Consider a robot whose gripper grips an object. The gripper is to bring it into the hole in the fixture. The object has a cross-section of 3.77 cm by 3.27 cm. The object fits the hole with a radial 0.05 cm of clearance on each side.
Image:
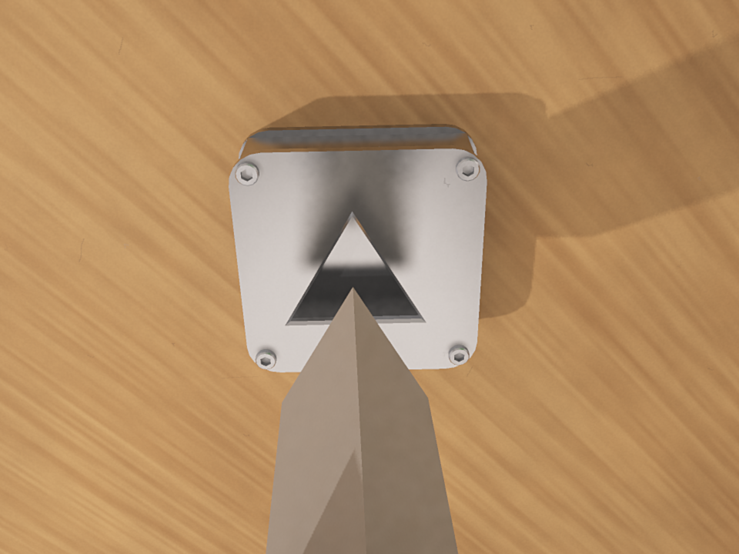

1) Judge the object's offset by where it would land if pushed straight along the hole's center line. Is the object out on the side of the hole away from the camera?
Yes
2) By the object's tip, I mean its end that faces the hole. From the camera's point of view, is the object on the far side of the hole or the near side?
The far side
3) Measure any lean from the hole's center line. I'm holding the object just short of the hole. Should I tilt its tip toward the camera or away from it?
Toward the camera.
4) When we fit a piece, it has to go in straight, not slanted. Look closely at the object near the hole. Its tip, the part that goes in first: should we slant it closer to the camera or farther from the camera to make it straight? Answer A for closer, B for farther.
A
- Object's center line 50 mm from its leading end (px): (360, 500)
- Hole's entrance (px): (354, 288)
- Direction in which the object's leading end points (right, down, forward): [-0.04, -0.44, 0.90]
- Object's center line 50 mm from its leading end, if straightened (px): (353, 510)
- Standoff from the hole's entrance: 34.4 mm
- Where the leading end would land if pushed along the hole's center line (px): (354, 293)
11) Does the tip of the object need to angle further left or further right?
Further right
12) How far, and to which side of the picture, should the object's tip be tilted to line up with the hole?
2° to the right
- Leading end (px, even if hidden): (354, 361)
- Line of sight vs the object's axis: 32°
